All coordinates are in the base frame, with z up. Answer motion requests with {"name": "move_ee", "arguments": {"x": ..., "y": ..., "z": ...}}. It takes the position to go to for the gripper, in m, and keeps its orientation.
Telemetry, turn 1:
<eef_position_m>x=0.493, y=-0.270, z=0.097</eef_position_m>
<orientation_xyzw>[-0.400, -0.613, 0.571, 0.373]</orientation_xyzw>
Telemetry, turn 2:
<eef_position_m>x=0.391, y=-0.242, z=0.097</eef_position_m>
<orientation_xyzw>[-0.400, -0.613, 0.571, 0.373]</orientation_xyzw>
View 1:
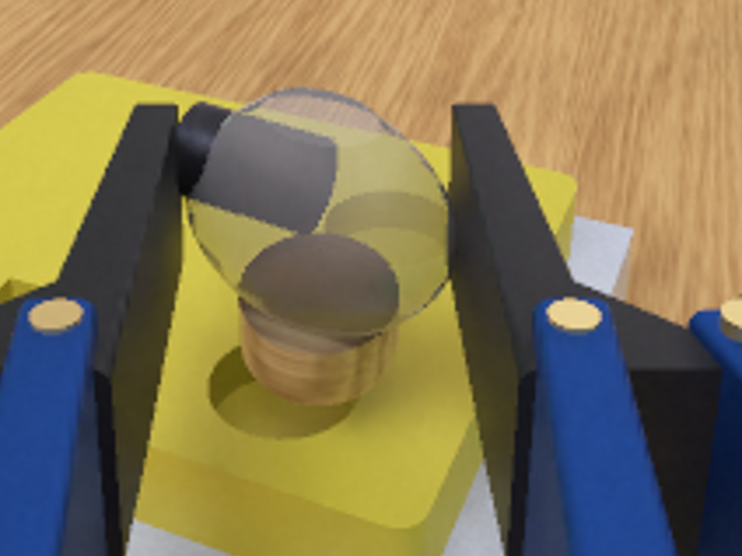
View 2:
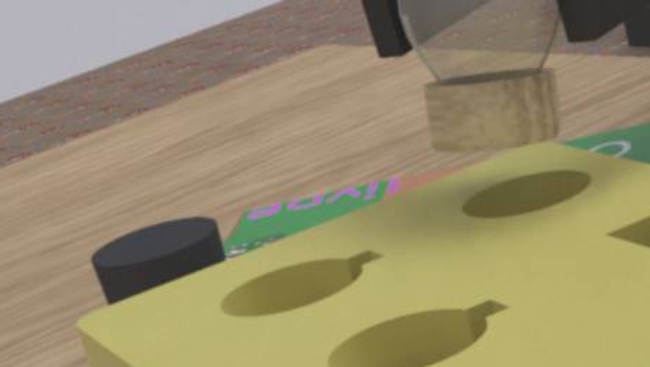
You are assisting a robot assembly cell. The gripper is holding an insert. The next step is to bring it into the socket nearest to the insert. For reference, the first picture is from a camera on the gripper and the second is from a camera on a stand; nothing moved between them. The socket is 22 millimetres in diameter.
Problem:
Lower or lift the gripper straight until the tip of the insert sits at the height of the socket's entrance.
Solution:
{"name": "move_ee", "arguments": {"x": 0.391, "y": -0.242, "z": 0.089}}
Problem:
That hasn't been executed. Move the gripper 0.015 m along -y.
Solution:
{"name": "move_ee", "arguments": {"x": 0.391, "y": -0.257, "z": 0.097}}
